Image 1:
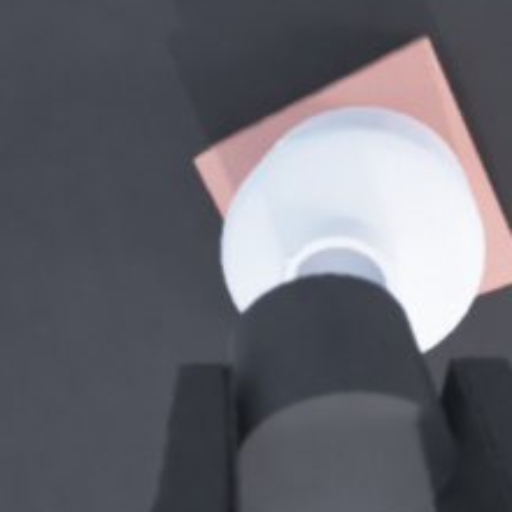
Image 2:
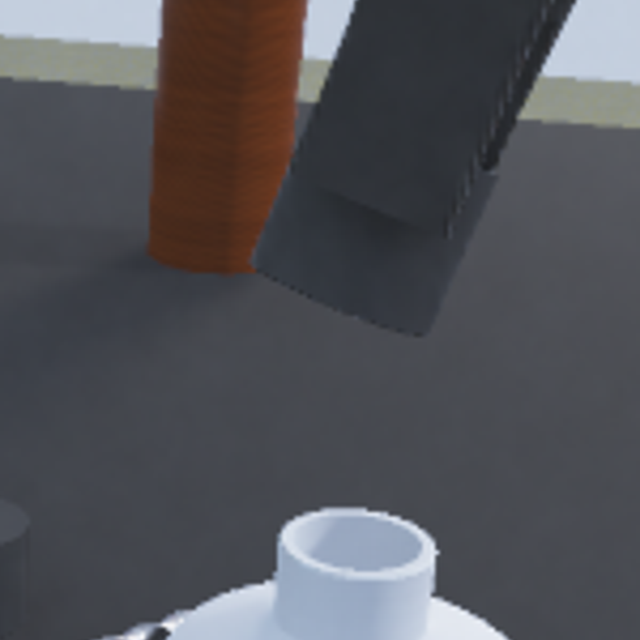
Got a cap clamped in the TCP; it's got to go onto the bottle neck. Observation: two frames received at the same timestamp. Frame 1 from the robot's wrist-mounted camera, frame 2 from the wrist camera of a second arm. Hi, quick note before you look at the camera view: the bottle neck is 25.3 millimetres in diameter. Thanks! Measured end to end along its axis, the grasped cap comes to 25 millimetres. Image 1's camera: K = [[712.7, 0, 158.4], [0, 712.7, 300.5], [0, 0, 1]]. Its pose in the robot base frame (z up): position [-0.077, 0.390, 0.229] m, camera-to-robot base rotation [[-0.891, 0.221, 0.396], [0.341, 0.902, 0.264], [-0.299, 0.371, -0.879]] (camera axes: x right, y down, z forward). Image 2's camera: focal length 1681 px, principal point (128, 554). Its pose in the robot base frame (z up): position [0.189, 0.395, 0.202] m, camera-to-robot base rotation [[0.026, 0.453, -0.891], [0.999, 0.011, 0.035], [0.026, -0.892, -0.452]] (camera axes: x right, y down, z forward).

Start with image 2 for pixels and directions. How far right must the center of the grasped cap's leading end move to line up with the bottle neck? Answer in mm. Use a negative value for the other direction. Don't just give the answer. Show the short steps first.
Leading end at (338, 299), bottle neck at (357, 541)
Gap along the axis ≈ 39.9 mm
Pushed straight on, it lands at (318, 536)
Its miss has a component of 39.5 px left
Scale that way ≈ 6.25 px/mm
Offset = 39.5 / 6.25 = 6.3 mm
Answer: 6.3
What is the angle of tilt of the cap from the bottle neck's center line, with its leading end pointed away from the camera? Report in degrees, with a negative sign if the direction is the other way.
-12
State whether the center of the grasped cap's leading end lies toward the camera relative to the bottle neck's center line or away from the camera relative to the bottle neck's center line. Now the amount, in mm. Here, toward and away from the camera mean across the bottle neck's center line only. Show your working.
Image 2: leading end at (338, 299), bottle neck at (357, 541)
Image 1: leading end at (319, 343), bottle neck at (338, 292)
Let g be the gap along the axis, d the offset away from image 2's camera, and s the offset to the right in image 2
s ≈ -6.3 mm
In image 2 it looks 36.1 mm out along the axis: 0.9 g + 0.44 d + 0.01 s = 36.1
In image 1 it looks -1.2 mm across the axis (right is positive): 0.96 d + 0.28 s = -1.2
Solving: g = 39.9 mm, d = 0.6 mm
Answer: Away, 0.6 mm
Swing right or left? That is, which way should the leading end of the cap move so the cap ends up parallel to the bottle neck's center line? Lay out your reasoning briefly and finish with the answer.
Leading end at (338, 299)
10 mm back along its center line: (365, 236)
If it were straight, that would be at (344, 234)
The difference has a component of 21.0 px right
At about 6.78 px/mm, that's 21.0 / 6.78 = 3.1 mm
Its back end leans asin(3.1 / 10) = 18° that way, so its leading end points left
Answer: Right
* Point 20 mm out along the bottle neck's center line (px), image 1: (329, 329)
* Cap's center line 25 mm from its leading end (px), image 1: (344, 467)
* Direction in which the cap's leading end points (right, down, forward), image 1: [0.04, -0.62, 0.78]
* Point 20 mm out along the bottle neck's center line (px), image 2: (368, 426)
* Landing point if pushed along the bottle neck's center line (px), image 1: (338, 264)
